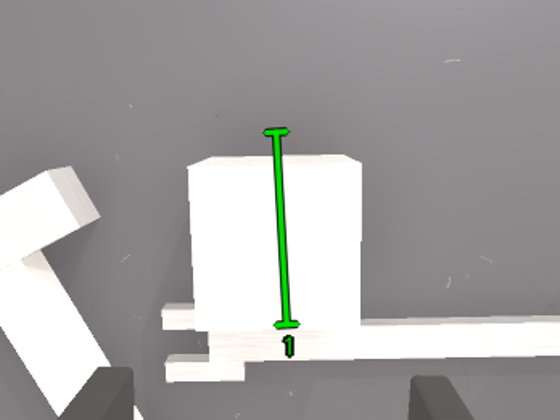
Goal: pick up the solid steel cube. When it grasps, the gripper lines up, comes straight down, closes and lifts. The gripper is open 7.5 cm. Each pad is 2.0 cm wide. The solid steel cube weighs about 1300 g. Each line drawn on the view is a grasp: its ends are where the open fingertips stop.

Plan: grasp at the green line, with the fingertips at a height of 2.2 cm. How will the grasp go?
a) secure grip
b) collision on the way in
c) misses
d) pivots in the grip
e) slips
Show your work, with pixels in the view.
Open fingertips: [276, 132] and [286, 324]
Way in: clear.
The fingers overlap it by 3.3 cm from their tips.
Width at the pads: 5.5 cm
Once gripped, the pads press on it head-on.
Weight: about 1300 g
Center of mass: [277, 233], 0.2 cm horizontally from the middle of where it's gripped
The pads can hold that.
Answer: a
